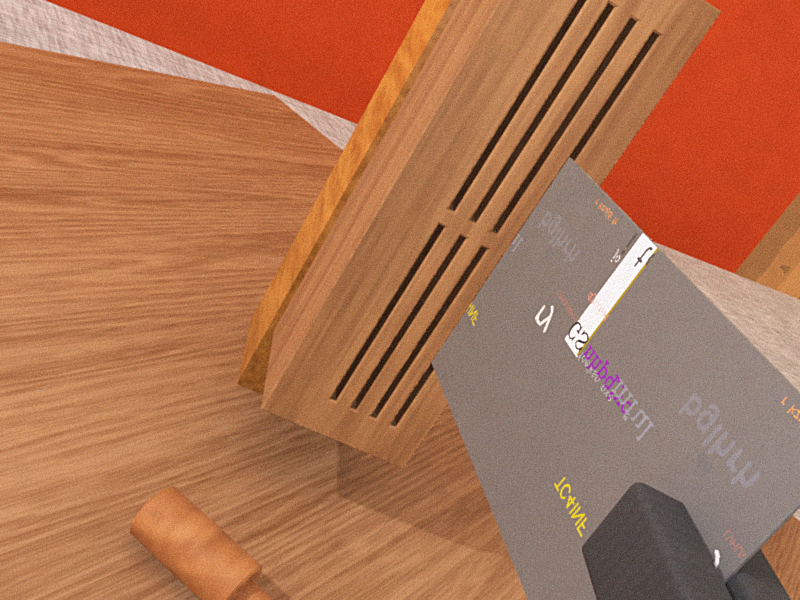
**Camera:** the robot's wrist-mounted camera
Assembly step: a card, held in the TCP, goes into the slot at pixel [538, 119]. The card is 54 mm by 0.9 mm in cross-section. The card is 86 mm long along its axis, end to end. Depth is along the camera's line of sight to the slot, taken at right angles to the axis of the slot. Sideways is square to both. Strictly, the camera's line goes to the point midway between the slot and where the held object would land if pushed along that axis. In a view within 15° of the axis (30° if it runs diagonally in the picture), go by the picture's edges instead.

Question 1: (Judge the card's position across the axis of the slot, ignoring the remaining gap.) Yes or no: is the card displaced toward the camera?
No

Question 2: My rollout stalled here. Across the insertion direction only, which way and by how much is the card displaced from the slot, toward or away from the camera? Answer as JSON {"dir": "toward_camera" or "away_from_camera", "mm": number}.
{"dir": "away_from_camera", "mm": 17}

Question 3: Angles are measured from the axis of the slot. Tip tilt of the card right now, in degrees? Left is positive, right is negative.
+5°

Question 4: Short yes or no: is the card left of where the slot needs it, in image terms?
Yes

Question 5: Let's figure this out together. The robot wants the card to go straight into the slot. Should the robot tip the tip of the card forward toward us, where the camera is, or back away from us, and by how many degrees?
Back away from us, 9 degrees.
